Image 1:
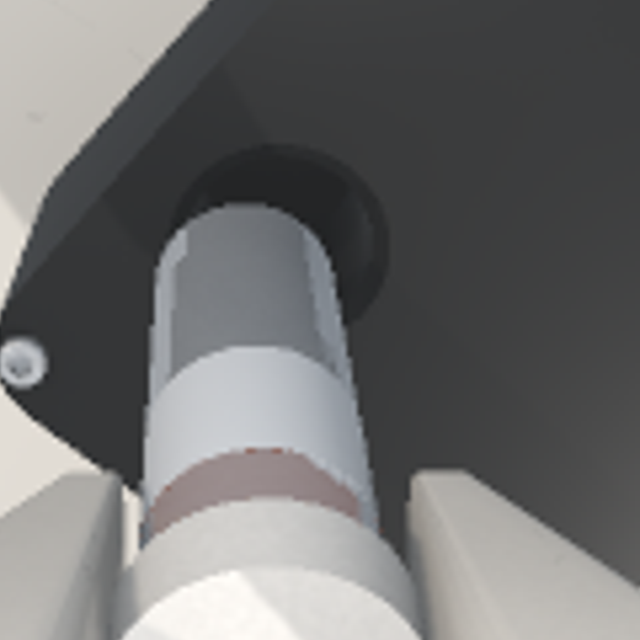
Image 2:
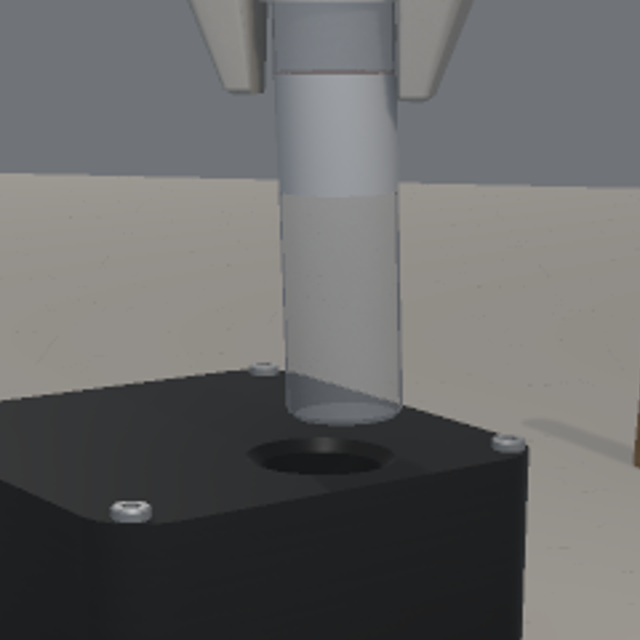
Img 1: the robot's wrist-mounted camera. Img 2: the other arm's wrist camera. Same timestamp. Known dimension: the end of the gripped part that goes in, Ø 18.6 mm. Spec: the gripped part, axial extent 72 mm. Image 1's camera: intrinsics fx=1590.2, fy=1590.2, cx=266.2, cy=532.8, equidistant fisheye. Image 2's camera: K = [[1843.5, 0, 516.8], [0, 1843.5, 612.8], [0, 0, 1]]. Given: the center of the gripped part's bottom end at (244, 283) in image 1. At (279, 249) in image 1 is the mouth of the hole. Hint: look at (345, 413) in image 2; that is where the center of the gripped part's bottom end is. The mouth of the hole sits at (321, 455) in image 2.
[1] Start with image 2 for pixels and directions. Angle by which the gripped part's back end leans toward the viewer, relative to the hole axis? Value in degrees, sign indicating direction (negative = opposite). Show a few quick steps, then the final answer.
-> If it were straight, the gripped part would be seen about 77° from end-on
It's seen about 78° from end-on
Its back end leans 78 - 77 = 1° away from the viewer, so its tip points toward the viewer
Answer: -1
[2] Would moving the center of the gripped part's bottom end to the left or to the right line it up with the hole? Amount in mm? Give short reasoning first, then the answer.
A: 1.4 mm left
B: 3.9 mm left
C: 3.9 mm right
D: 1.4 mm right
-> Tip at (345, 413), hole at (321, 455)
Gap along the axis ≈ 7.0 mm
Pushed straight in, it lands at (345, 455)
Its miss has a component of 23.8 px to the right
Scale that way ≈ 6.15 px/mm
Offset = 23.8 / 6.15 = 3.9 mm
Answer: B
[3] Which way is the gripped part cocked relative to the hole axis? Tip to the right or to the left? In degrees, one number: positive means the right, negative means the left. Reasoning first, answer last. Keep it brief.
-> Tip at (345, 413)
50 mm back along its center line: (335, 93)
If it were straight, that would be at (346, 94)
The difference has a component of 11.1 px to the left
At about 6.55 px/mm, that's 11.1 / 6.55 = 1.7 mm
Its back end leans asin(1.7 / 50) = 2° that way, so its tip points to the right
Answer: 2
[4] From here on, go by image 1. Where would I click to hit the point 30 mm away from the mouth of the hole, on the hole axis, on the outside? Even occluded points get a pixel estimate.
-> (281, 368)
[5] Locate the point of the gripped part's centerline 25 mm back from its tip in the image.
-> (250, 389)
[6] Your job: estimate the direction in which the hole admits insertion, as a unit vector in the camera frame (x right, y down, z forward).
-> [0.00, -0.53, 0.85]
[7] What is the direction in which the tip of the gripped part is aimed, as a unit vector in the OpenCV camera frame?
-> [-0.04, -0.53, 0.85]
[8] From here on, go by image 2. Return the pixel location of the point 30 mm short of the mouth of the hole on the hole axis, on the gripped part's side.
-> (321, 271)
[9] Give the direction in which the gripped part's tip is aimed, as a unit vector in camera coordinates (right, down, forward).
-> [0.00, 0.95, 0.32]
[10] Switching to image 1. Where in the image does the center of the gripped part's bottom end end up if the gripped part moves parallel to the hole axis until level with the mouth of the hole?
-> (245, 258)
